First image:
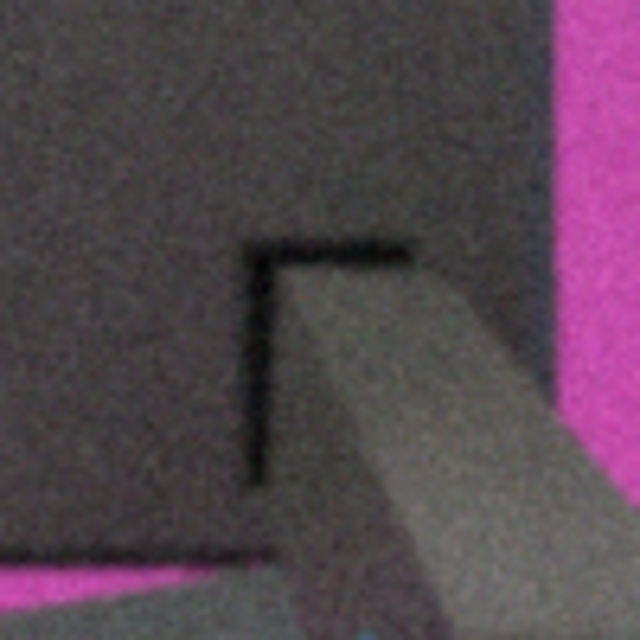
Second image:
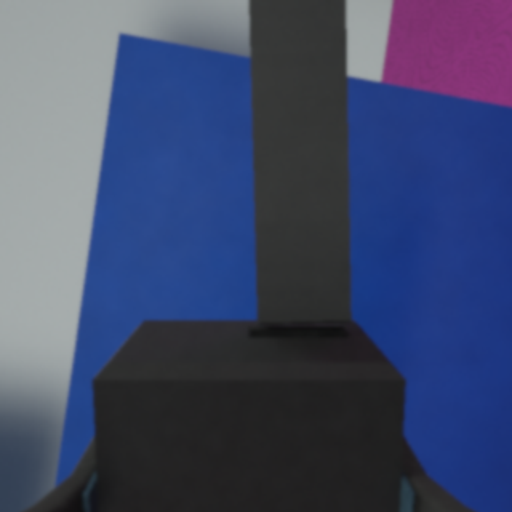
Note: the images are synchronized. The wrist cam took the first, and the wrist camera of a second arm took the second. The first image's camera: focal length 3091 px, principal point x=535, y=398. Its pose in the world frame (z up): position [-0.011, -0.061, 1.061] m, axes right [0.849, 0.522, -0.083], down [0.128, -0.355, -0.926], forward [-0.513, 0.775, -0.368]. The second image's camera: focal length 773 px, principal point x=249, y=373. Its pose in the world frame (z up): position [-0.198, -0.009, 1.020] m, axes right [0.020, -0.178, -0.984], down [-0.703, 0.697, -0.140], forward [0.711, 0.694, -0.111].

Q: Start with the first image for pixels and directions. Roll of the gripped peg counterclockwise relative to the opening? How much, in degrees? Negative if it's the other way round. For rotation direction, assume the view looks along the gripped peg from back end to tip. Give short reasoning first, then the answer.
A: Across its tip, its midline runs from x=273, y=391 to x=434, y=397
Matched to the opening, that would run from x=273, y=397 to x=434, y=391
So it's rolled about 4° clockwise
Answer: -4

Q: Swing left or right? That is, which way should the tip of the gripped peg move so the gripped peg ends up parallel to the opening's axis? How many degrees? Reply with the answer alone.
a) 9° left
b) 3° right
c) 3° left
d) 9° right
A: d

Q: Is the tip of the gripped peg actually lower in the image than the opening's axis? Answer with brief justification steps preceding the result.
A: Tip at x=354, y=394, opening at x=329, y=372
Gap along the axis ≈ 1.0 mm
Pushed straight in, it lands at x=355, y=390
Its miss has a component of 18.2 px down in the image
Scale that way ≈ 17.53 px/mm
Offset = 18.2 / 17.53 = 1.0 mm
Answer: Yes

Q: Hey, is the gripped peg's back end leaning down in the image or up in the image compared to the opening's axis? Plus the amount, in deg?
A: Up, 2°

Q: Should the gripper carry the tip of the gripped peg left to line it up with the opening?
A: Yes

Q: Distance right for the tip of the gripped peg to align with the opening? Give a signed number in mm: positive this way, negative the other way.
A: -1.4
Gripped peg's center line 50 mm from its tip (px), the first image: x=471, y=625
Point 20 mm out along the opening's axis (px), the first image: x=302, y=455
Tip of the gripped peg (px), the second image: x=304, y=323
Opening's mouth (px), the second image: x=297, y=331
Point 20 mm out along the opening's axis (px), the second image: x=299, y=196
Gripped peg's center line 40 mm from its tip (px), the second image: x=298, y=56
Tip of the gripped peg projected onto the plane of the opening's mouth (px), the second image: x=304, y=330

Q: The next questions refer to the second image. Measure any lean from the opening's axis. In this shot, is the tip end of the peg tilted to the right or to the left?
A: It's tilted to the right.

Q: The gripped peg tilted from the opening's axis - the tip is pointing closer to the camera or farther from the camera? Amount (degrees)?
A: Closer, 9°

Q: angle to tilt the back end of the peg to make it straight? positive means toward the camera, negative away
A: +9°

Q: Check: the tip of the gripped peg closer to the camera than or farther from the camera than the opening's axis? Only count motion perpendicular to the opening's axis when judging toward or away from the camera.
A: Farther

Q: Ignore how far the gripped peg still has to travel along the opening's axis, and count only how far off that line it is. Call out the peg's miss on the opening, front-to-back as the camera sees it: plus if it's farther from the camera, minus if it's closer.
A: +1.5 mm
